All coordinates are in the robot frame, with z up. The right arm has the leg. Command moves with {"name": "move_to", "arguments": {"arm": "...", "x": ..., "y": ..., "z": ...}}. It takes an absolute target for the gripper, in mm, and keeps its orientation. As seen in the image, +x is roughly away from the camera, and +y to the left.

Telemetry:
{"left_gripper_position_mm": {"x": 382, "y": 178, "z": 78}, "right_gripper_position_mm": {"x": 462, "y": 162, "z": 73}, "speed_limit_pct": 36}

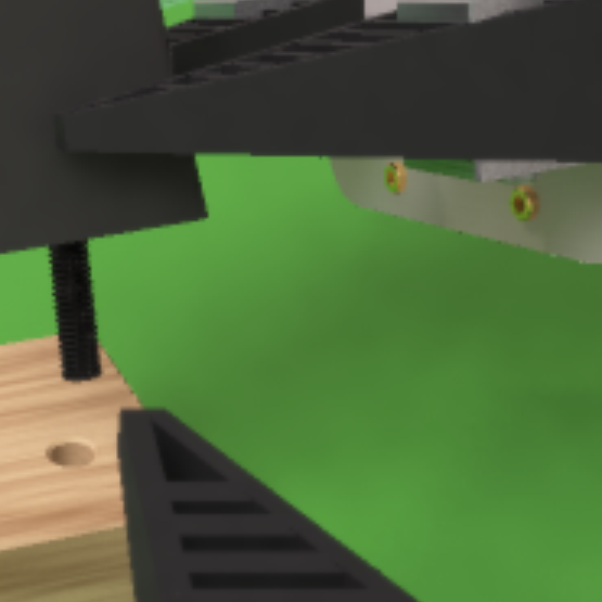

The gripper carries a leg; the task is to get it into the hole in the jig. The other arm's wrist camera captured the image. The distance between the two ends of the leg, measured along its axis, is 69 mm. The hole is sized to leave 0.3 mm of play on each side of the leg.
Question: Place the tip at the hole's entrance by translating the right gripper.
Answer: {"name": "move_to", "arguments": {"arm": "right", "x": 461, "y": 164, "z": 60}}

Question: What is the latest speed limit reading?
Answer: 36%

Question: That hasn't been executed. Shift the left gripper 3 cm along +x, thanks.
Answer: {"name": "move_to", "arguments": {"arm": "left", "x": 412, "y": 178, "z": 78}}
